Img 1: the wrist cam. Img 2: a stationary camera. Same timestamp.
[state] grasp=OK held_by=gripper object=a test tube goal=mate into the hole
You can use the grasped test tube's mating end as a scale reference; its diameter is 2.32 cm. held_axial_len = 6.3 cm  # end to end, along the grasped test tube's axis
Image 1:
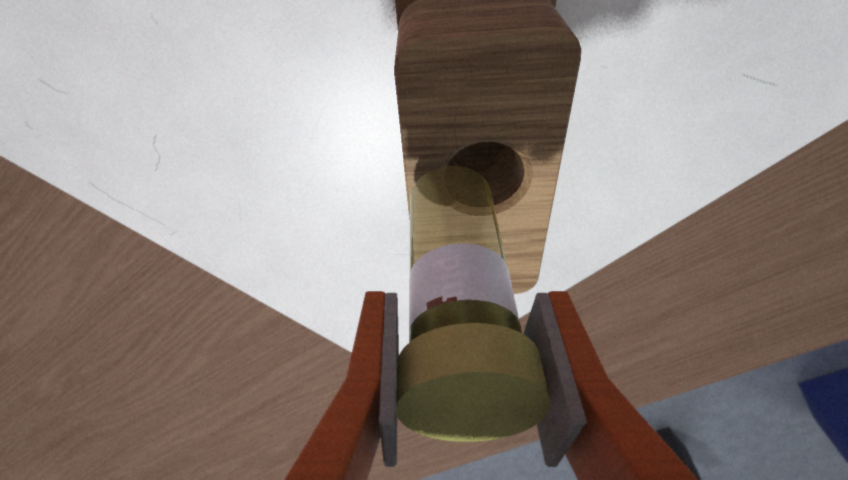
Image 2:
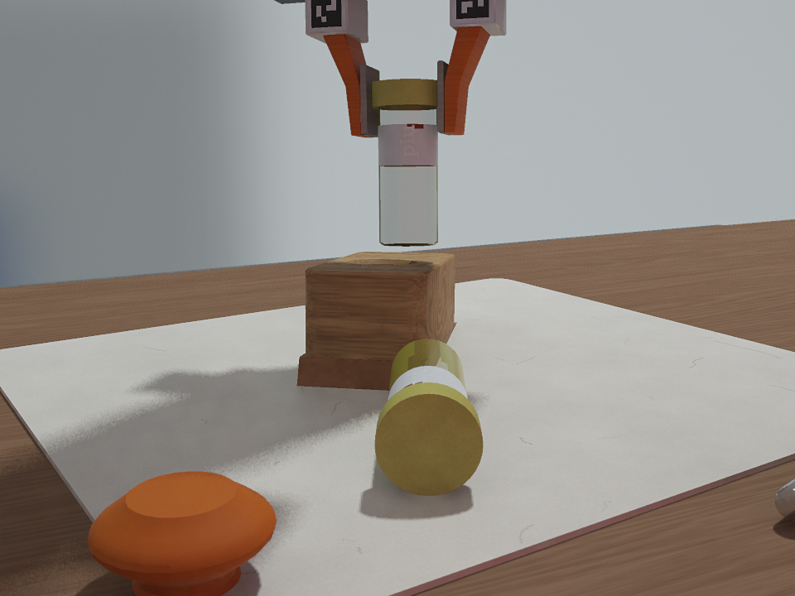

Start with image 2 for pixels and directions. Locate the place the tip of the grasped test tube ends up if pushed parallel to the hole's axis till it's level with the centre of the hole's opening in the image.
(408, 262)
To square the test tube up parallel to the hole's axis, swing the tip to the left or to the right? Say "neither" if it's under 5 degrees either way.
neither
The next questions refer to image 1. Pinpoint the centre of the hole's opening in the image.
(484, 180)
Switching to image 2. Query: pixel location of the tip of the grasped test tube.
(408, 244)
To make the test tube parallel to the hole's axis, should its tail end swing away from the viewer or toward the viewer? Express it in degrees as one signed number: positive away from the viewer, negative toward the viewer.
0
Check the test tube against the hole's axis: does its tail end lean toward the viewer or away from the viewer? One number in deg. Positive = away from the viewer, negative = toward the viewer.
0
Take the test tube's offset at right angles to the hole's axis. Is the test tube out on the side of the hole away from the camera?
No
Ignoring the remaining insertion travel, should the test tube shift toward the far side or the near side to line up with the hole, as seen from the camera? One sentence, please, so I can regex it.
It should shift toward the far side.
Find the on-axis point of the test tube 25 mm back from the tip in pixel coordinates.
(408, 180)
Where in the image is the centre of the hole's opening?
(382, 261)
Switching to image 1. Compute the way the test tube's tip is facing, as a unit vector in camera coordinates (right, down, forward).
[0.01, -0.69, 0.72]
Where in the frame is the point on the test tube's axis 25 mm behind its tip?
(456, 261)
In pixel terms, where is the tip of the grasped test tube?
(450, 197)
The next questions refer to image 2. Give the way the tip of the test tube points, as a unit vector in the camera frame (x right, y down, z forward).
[0.01, 0.99, 0.12]
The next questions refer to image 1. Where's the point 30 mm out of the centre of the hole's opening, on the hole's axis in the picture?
(497, 252)
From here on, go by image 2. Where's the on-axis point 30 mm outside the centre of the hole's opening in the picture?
(382, 185)
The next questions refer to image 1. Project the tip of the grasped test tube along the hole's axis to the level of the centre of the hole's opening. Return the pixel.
(449, 183)
